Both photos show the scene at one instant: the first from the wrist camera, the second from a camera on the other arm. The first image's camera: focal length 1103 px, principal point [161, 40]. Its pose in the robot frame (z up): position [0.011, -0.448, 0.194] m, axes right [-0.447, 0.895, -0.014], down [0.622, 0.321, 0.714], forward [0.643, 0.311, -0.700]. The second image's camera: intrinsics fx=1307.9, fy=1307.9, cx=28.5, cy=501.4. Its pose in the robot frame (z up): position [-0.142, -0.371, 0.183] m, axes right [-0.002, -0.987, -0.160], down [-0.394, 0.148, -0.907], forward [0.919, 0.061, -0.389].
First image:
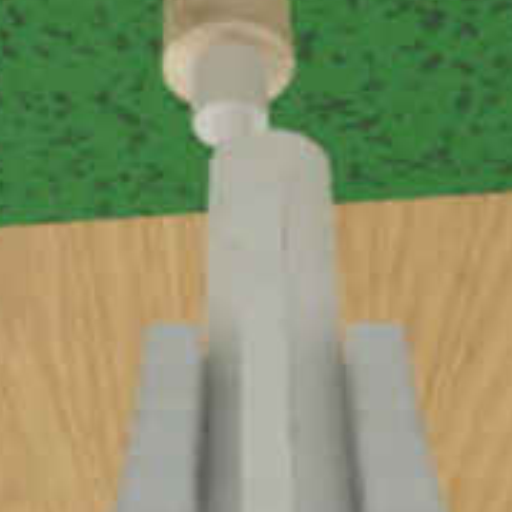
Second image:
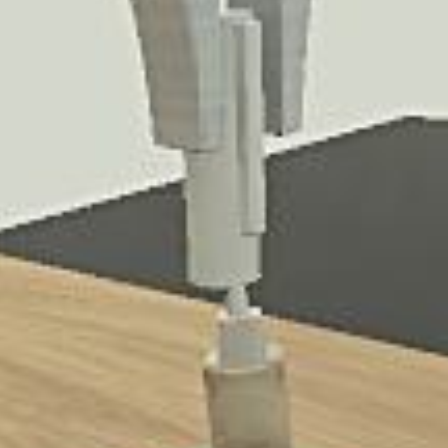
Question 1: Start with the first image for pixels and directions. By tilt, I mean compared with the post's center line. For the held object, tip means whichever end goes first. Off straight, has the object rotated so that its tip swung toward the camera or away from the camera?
Away from the camera
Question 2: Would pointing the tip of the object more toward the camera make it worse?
No
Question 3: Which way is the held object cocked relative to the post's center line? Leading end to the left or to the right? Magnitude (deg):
2° right
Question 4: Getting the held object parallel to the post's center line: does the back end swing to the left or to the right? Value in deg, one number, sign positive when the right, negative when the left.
+2
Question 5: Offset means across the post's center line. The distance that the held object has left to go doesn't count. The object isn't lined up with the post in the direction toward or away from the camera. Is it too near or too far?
Too near
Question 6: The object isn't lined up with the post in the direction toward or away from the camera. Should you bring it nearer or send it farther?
Farther
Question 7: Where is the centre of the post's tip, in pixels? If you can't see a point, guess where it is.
[232, 163]
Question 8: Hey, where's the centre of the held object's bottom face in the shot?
[269, 167]
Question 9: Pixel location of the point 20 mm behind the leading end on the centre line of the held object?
[273, 329]
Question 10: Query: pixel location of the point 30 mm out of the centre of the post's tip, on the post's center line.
[242, 424]
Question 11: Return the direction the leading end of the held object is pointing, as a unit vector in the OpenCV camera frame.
[0.05, -0.67, 0.74]
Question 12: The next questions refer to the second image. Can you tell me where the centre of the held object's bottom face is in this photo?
[224, 278]
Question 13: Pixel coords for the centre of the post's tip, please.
[235, 284]
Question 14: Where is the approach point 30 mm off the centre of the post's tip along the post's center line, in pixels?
[218, 117]
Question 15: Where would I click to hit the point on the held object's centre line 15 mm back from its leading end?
[221, 195]
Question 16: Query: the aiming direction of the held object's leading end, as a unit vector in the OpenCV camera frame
[0.10, 0.90, 0.42]
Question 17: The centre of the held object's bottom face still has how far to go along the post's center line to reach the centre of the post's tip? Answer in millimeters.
2 mm
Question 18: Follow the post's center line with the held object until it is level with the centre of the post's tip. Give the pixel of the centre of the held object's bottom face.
[226, 291]
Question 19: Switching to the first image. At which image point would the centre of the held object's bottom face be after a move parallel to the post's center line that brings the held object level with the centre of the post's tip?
[268, 149]
